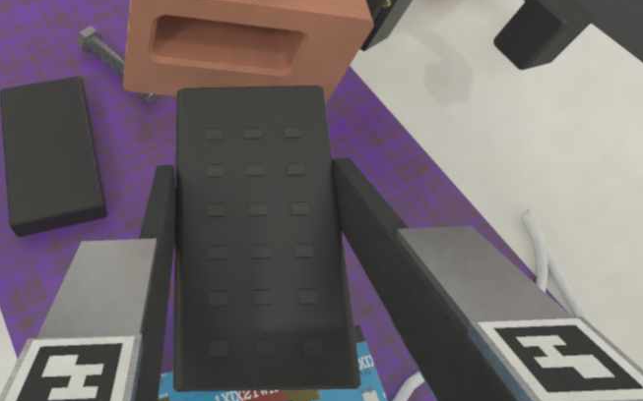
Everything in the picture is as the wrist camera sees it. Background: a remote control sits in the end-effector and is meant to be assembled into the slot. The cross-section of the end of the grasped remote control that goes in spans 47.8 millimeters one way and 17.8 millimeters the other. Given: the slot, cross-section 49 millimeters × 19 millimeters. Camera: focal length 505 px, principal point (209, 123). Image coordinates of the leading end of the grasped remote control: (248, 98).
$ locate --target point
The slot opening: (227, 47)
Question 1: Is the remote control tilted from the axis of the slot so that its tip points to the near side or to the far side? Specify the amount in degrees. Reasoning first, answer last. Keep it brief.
Tip at (248, 98)
50 mm back along its center line: (257, 247)
If it were straight, that would be at (263, 237)
The difference has a component of 12.3 px to the far side
At about 1.36 px/mm, that's 12.3 / 1.36 = 9.0 mm
Its back end leans asin(9.0 / 50) = 10° that way, so its tip points to the near side
So: near side, 10°
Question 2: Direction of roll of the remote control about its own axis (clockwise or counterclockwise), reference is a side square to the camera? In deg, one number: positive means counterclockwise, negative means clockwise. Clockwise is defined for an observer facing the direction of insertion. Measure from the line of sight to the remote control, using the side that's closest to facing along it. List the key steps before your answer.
Across its tip, its midline runs from (180, 99) to (317, 96)
Square to the camera, that would run from (181, 102) to (317, 94)
So it's rolled about 5° clockwise
So: -5
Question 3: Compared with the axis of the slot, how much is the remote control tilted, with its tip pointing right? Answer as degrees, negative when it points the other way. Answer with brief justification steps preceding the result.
Tip at (248, 98)
50 mm back along its center line: (257, 247)
If it were straight, that would be at (263, 237)
The difference has a component of 7.0 px left
At about 3.49 px/mm, that's 7.0 / 3.49 = 2.0 mm
Its back end leans asin(2.0 / 50) = 2° that way, so its tip points right
So: 2
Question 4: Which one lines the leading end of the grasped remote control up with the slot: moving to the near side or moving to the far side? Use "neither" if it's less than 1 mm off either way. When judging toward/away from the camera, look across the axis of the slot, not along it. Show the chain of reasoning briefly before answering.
Tip at (248, 98), slot at (227, 47)
Gap along the axis ≈ 13.0 mm
Pushed straight in, it lands at (245, 69)
Its miss has a component of 23.8 px to the far side
Scale that way ≈ 2.0 px/mm
Offset = 23.8 / 2.0 = 11.9 mm
So: near side
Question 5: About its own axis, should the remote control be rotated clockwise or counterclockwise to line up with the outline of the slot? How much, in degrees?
clockwise, 12°
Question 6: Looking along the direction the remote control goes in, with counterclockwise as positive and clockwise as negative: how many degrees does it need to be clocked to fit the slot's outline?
-12°
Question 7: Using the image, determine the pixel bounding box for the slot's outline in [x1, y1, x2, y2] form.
[151, 17, 307, 73]
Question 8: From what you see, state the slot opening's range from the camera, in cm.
17.1 cm
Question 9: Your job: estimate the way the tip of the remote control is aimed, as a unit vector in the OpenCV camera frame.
[-0.02, -0.90, 0.43]
